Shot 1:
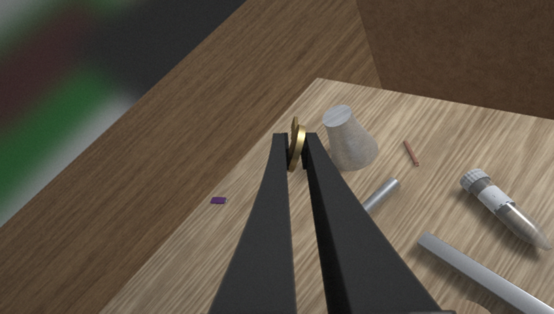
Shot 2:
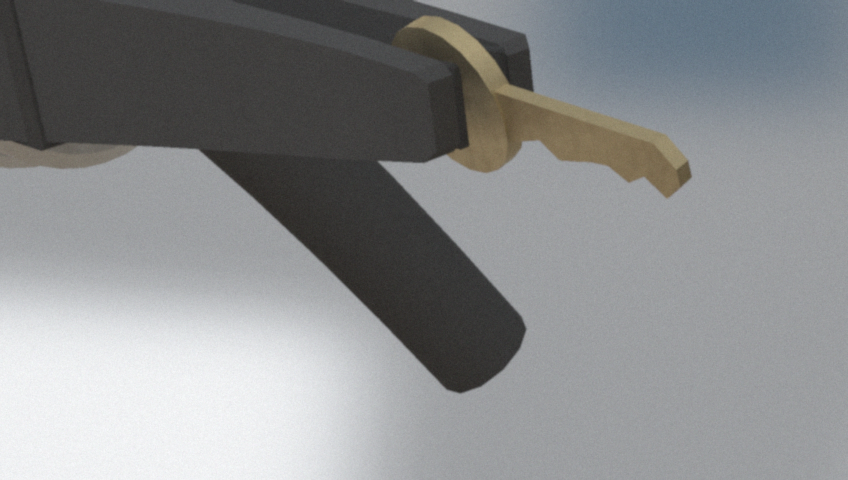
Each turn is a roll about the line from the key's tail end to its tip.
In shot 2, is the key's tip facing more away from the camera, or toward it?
toward
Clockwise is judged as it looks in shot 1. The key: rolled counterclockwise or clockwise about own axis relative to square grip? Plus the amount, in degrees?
clockwise, 17 deg
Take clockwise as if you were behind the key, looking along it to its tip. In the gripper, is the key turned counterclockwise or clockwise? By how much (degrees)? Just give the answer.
clockwise, 17 deg
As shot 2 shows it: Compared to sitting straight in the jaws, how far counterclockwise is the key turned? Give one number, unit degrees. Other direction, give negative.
17
